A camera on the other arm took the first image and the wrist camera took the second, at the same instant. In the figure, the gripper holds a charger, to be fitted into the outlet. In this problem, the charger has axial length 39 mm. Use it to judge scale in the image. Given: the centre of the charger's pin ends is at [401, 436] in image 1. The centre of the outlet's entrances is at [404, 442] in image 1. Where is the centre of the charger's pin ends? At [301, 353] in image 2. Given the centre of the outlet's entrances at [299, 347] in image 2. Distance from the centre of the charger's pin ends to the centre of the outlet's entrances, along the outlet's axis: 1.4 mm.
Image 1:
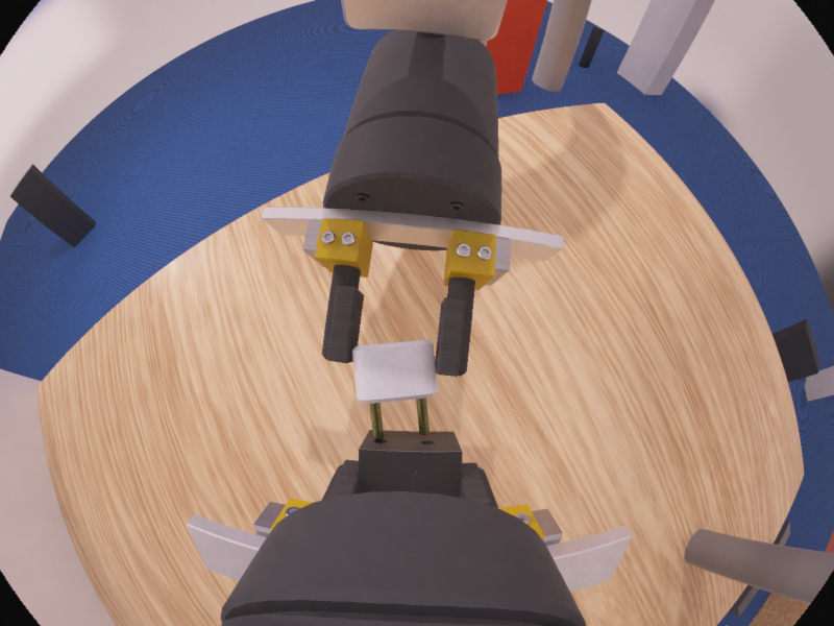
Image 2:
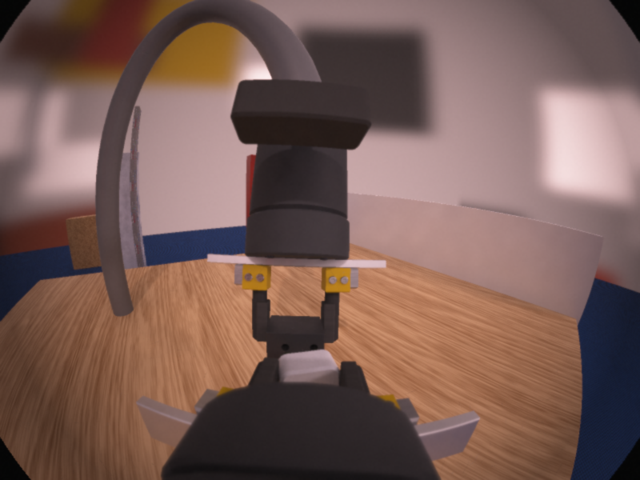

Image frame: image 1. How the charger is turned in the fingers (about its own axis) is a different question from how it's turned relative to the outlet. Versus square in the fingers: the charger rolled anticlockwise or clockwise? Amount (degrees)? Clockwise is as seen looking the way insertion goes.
5° anticlockwise
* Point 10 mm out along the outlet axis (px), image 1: [404, 418]

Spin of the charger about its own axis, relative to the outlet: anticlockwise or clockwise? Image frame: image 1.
Anticlockwise

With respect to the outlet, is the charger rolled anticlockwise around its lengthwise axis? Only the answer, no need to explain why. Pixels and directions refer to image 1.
Yes
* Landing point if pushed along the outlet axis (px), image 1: [401, 439]
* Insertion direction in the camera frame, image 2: [-0.10, -0.01, 0.99]
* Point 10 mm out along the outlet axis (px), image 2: [299, 354]
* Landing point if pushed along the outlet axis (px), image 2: [301, 352]

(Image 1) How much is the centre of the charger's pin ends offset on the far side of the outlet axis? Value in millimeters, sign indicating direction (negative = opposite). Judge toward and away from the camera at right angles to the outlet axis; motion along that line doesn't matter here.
4

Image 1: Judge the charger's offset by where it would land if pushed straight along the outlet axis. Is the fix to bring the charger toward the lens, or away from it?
Toward the lens, 4 mm.
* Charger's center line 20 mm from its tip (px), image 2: [305, 368]
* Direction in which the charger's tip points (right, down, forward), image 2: [-0.21, -0.01, 0.98]

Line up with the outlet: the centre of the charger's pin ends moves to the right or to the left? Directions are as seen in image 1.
Right

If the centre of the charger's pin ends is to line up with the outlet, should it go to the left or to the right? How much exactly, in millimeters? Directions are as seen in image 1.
1 mm right

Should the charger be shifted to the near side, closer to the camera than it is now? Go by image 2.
Yes
